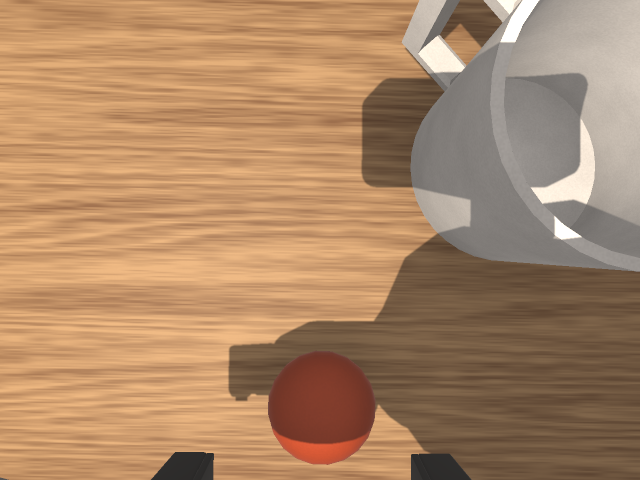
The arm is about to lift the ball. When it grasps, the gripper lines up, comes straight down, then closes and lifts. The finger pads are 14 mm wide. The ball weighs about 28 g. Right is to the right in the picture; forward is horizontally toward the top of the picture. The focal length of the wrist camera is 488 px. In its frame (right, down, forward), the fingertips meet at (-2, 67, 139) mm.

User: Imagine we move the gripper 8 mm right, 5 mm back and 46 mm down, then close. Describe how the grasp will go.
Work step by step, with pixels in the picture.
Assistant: Open fingertips: (260, 432) and (408, 433)
Their height above the table: 40 mm
Way in: clear.
The fingers overlap it by 5 mm from their tips.
They meet a corner or a slope.
That's too steep for friction to hold.
Answer: It slips out of the fingers as they lift.
